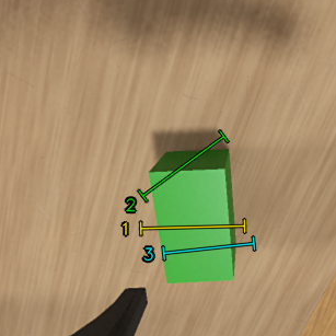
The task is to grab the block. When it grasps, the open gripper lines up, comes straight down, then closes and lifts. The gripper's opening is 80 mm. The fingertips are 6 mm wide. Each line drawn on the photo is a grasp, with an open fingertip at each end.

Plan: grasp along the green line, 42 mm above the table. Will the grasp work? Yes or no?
No
